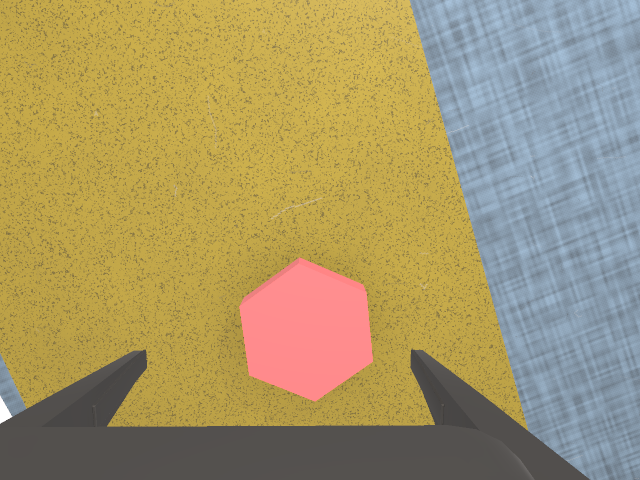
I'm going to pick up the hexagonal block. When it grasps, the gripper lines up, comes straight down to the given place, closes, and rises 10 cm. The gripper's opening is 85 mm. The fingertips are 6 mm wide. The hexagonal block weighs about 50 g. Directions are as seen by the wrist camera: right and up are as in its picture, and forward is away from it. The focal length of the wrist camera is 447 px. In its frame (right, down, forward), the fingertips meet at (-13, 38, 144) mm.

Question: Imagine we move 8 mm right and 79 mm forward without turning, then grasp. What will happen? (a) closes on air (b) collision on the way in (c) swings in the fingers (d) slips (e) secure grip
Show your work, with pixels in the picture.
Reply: Open fingertips: (224, 315) and (394, 315)
Their height above the table: 19 mm
Way in: clear.
Between the pads: nothing. They close 3 mm short of it.
Answer: a

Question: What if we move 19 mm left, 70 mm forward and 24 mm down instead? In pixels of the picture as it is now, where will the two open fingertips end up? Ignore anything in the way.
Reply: (163, 370) and (340, 369)

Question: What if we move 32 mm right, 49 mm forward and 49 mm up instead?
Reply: (265, 214) and (461, 215)
